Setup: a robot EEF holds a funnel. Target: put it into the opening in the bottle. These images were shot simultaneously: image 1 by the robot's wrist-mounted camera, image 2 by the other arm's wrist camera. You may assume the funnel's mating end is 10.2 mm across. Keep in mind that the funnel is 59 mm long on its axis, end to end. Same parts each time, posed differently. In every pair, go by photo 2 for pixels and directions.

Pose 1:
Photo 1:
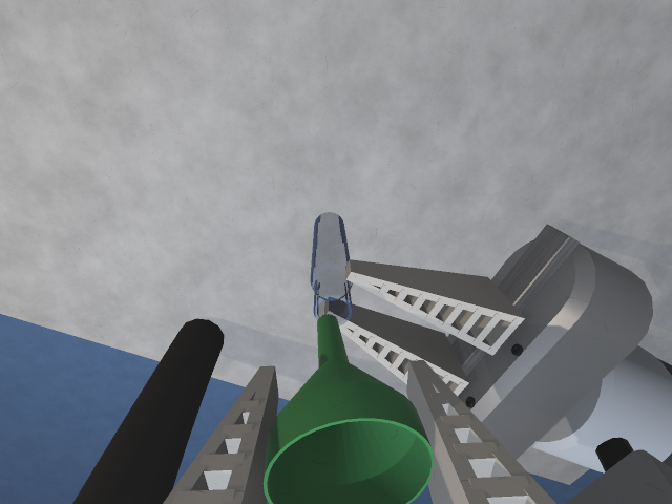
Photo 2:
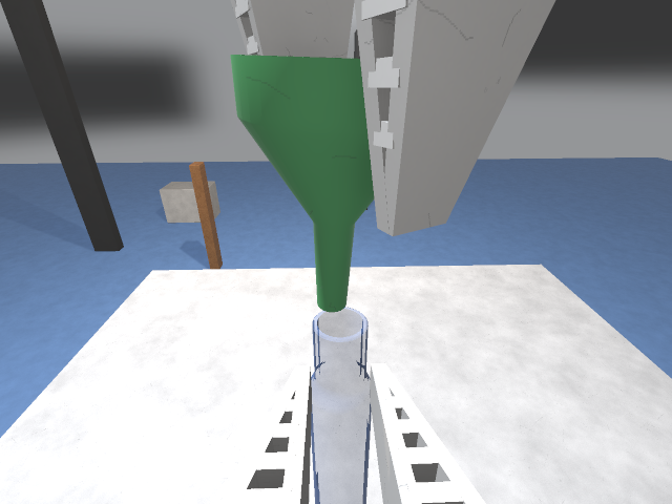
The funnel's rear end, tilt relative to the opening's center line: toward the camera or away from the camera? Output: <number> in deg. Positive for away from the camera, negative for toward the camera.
-4

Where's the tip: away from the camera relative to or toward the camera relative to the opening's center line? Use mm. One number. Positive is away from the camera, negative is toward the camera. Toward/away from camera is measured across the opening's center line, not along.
1.4

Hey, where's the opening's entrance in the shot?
(340, 322)

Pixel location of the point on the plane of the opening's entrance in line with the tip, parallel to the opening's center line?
(332, 318)

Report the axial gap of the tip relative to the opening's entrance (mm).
5.6

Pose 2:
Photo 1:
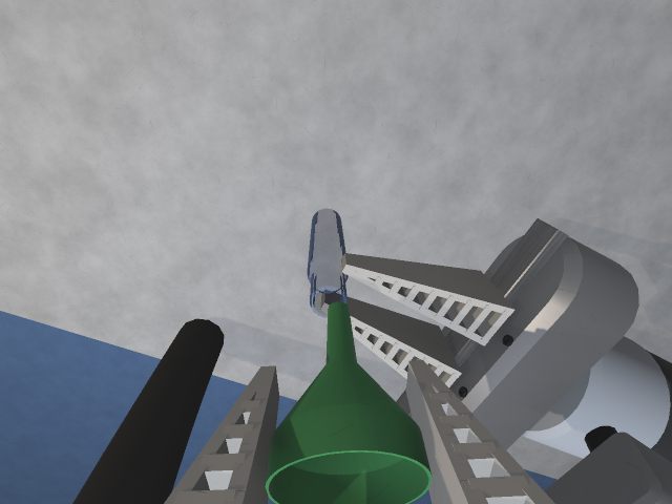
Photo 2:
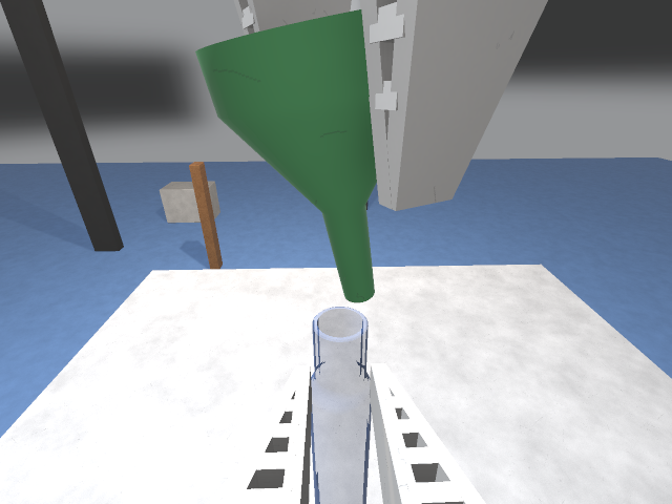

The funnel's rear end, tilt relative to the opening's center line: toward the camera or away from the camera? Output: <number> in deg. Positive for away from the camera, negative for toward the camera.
-6

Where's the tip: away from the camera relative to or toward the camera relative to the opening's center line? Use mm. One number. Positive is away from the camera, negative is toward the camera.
-1.2

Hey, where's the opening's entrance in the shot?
(340, 322)

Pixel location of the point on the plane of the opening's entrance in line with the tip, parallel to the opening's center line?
(358, 325)

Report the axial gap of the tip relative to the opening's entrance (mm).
10.7

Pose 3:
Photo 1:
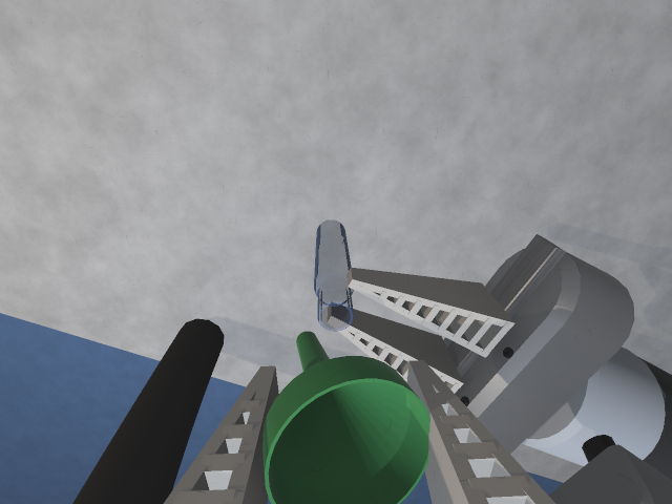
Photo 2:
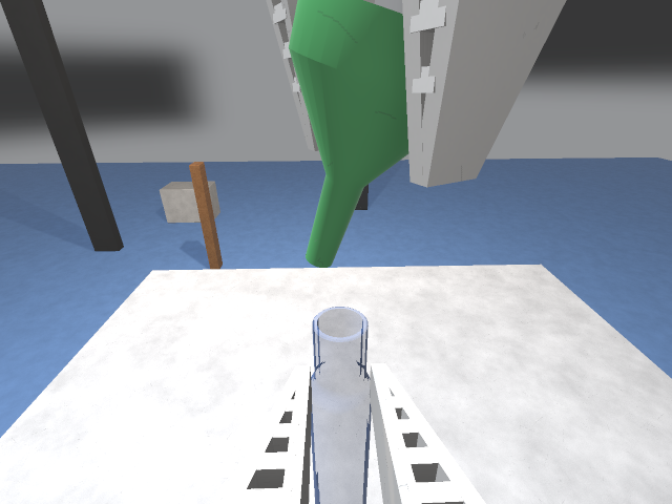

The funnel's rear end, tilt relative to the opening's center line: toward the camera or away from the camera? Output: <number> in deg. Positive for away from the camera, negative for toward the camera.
-7

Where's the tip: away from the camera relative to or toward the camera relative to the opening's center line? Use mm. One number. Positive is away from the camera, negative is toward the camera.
10.5

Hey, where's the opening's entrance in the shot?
(340, 322)

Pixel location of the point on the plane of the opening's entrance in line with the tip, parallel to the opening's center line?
(320, 301)

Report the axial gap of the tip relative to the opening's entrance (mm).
14.7
